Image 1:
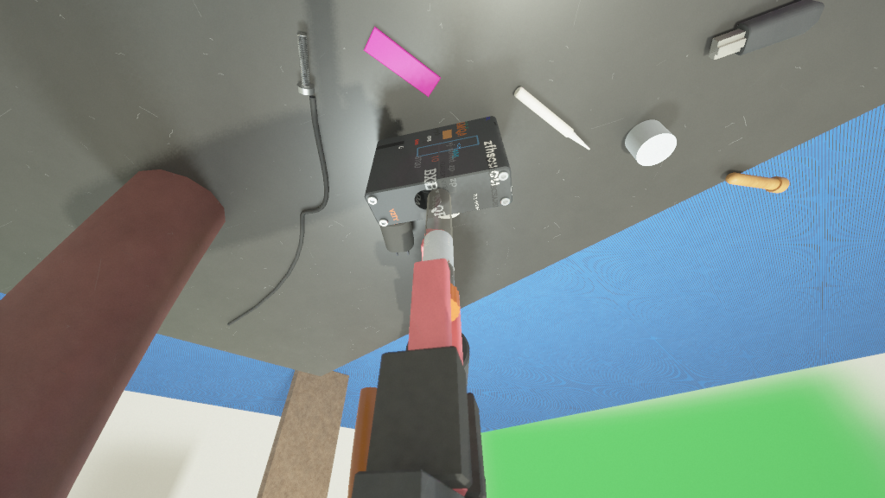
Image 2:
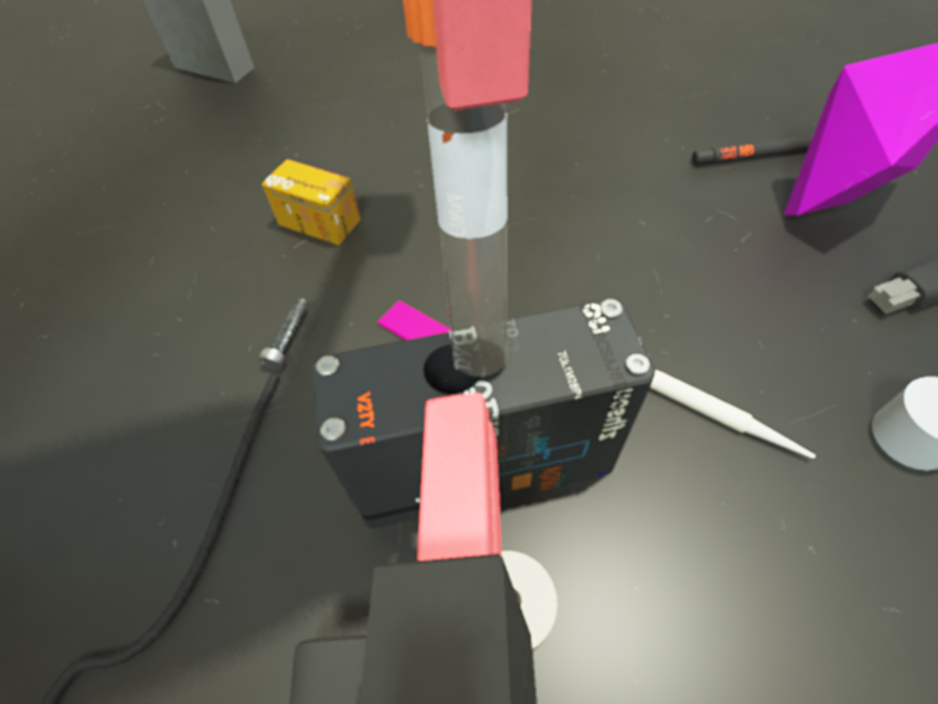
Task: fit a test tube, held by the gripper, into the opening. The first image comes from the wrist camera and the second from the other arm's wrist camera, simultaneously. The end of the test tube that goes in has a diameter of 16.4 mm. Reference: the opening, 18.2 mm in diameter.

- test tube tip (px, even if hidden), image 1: (439, 198)
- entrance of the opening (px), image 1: (427, 200)
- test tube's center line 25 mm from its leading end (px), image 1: (438, 218)
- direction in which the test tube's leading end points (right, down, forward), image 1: [0.00, -0.63, 0.77]
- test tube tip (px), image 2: (480, 358)
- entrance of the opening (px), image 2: (453, 368)
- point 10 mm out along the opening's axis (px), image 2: (450, 349)
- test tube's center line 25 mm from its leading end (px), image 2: (477, 295)
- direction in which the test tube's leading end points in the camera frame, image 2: [0.05, 0.69, 0.72]
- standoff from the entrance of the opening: 1 mm
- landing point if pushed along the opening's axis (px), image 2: (480, 360)
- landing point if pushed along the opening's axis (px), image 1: (439, 197)

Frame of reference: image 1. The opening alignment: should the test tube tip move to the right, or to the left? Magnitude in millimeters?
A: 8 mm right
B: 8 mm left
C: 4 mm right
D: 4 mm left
B

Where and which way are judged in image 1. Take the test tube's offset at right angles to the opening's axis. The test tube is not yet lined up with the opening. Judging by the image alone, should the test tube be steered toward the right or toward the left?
Toward the left

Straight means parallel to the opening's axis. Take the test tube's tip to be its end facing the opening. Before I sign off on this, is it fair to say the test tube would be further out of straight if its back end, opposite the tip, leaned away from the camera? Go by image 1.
No

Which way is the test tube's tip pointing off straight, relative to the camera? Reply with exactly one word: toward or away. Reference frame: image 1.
away

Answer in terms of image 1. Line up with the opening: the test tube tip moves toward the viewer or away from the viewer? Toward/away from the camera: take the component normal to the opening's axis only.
away

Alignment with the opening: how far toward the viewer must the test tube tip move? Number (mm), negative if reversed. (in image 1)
-3

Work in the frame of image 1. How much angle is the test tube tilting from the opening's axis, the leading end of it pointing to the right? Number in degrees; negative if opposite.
1

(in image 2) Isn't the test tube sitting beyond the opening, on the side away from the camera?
Yes

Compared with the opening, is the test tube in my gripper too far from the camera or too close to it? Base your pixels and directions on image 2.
It's too far from the camera.
